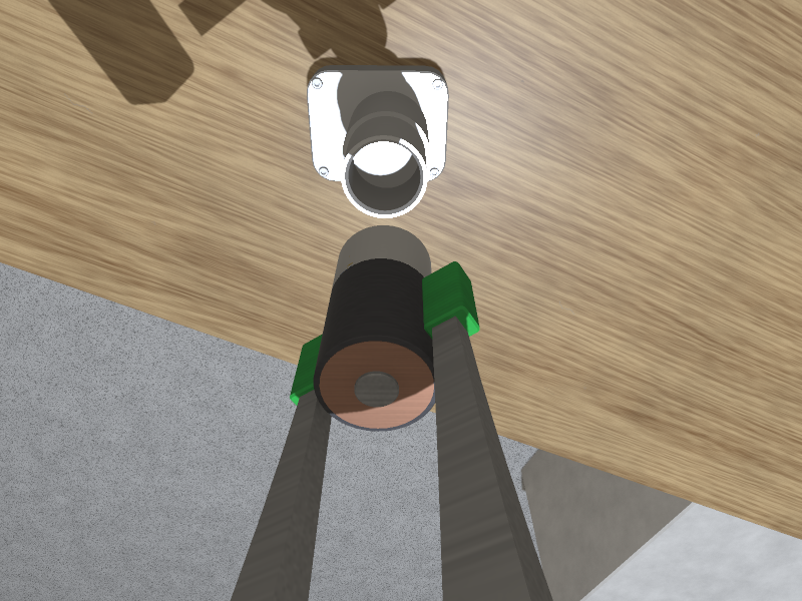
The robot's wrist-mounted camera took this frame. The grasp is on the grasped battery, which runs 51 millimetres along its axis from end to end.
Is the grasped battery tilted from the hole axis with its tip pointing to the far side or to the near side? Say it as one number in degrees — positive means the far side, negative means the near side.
0
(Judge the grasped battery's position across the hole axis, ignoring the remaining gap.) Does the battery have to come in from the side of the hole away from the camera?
No
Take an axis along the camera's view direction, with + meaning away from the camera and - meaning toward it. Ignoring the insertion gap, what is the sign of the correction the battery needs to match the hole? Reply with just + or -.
+
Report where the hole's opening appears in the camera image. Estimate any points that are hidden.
[384, 178]
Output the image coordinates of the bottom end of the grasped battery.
[384, 267]
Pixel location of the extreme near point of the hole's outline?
[386, 142]
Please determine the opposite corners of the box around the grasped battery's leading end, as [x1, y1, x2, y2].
[337, 224, 430, 305]
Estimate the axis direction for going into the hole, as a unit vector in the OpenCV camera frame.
[0.00, -0.54, 0.84]
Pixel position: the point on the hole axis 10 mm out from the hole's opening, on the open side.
[383, 188]
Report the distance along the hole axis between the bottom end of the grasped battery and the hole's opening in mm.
72.0 mm
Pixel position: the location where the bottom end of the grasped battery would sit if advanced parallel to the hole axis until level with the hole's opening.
[390, 175]
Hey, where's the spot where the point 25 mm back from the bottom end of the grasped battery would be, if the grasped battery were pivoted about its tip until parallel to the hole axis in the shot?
[381, 318]
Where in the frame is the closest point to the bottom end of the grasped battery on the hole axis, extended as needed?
[376, 271]
